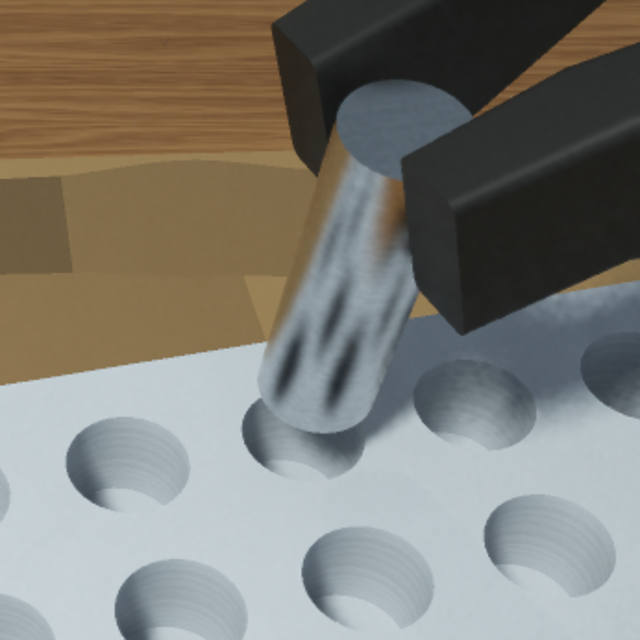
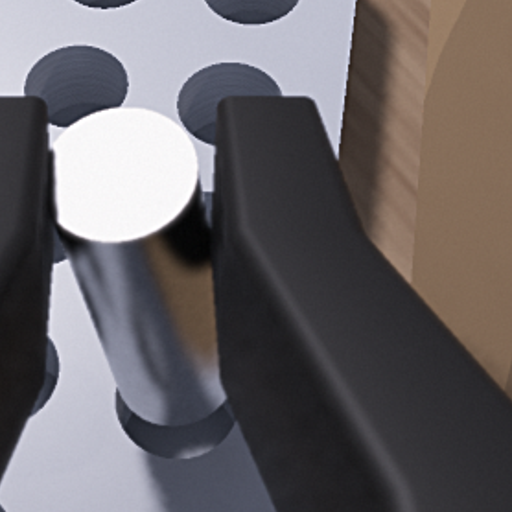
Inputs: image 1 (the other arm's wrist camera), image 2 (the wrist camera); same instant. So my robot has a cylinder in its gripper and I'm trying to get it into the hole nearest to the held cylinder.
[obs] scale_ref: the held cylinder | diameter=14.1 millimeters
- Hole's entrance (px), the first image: (303, 433)
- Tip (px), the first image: (316, 385)
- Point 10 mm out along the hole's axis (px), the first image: (317, 379)
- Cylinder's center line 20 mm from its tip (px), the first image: (355, 275)
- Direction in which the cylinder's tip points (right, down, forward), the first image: [-0.03, 0.52, 0.85]
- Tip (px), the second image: (175, 368)
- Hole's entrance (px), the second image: (177, 398)
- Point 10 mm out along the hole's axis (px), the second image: (174, 363)
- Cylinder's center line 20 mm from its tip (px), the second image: (151, 286)
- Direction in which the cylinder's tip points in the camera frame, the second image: [0.15, 0.58, 0.80]
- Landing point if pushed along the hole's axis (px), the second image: (177, 399)
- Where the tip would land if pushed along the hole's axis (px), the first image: (303, 433)
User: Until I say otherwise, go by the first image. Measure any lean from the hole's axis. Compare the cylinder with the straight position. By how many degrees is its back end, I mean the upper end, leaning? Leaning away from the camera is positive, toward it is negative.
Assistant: -4°
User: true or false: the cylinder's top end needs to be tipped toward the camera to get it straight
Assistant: false
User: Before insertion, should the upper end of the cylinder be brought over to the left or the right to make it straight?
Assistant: left
